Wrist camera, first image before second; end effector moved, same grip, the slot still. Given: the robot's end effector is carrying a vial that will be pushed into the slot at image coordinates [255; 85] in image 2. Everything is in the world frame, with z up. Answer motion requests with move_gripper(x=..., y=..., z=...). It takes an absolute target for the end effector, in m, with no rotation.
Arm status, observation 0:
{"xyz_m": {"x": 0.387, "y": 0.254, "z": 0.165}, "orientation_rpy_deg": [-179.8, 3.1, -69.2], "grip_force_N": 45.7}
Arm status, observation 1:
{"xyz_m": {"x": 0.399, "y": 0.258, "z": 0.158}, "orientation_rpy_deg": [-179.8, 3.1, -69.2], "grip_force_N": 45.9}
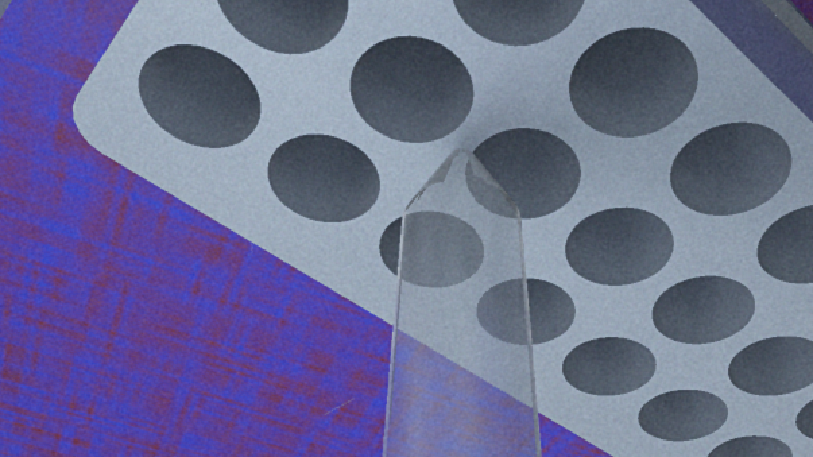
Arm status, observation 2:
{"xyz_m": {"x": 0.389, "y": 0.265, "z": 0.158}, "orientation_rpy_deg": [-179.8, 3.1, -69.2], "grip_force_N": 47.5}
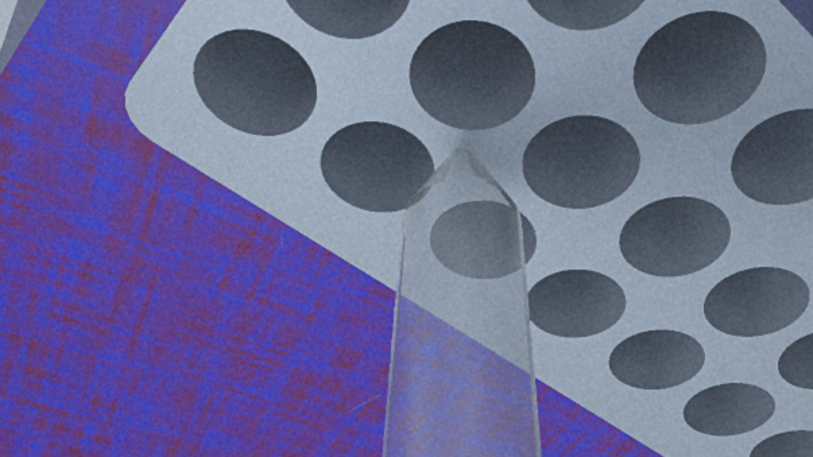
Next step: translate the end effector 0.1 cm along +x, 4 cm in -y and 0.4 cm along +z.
move_gripper(x=0.390, y=0.225, z=0.162)
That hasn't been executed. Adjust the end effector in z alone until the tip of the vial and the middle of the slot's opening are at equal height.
move_gripper(x=0.389, y=0.265, z=0.155)
